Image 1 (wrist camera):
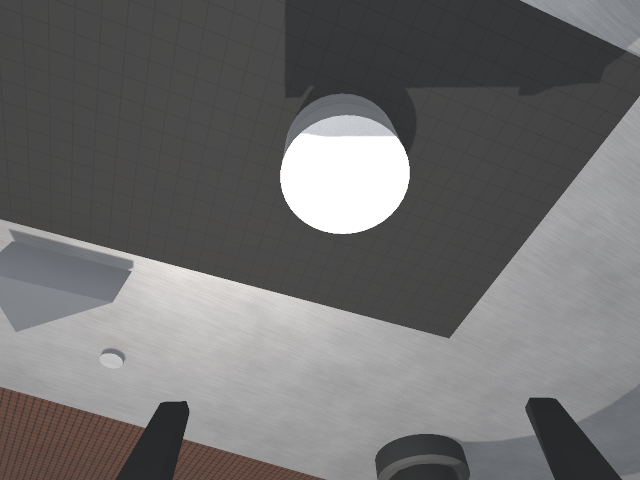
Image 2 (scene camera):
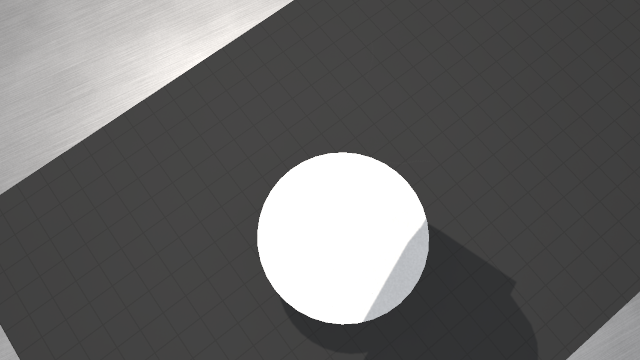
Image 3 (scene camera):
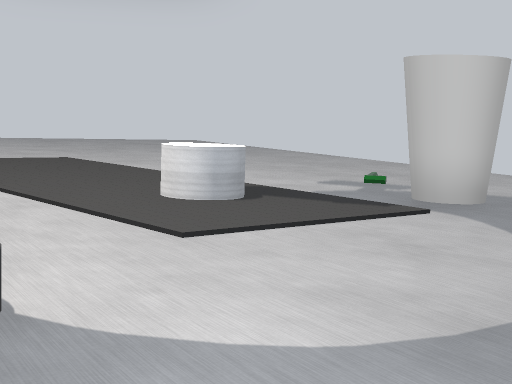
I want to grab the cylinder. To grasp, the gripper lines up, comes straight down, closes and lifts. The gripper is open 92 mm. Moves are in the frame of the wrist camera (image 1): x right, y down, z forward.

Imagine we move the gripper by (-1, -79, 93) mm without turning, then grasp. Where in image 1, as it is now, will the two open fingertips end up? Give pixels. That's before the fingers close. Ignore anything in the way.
(248, 172) and (430, 170)

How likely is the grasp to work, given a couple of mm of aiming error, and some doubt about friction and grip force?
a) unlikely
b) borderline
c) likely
c
